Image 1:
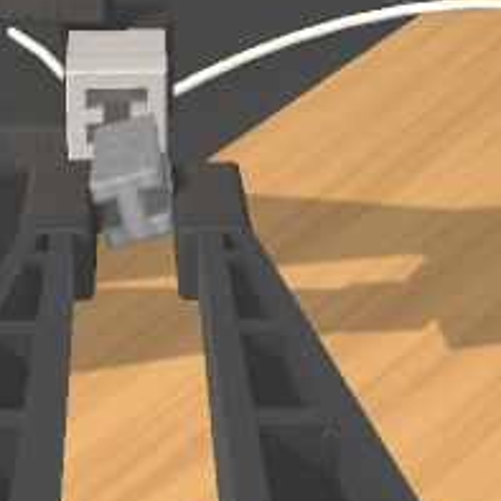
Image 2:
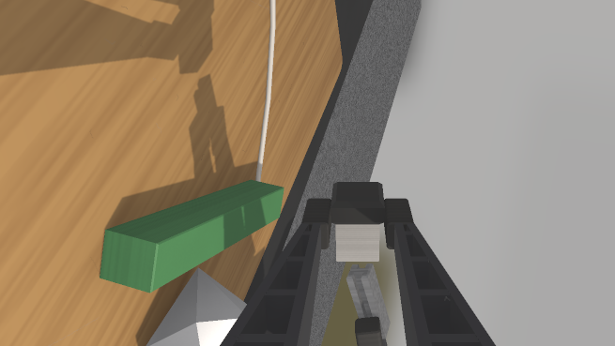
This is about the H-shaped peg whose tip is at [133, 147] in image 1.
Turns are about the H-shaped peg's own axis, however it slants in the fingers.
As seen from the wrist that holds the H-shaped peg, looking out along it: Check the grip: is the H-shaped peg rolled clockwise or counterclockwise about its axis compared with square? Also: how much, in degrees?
16° counterclockwise

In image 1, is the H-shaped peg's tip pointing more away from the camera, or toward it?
Away

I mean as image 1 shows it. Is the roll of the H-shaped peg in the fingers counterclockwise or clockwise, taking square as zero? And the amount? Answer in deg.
16° counterclockwise
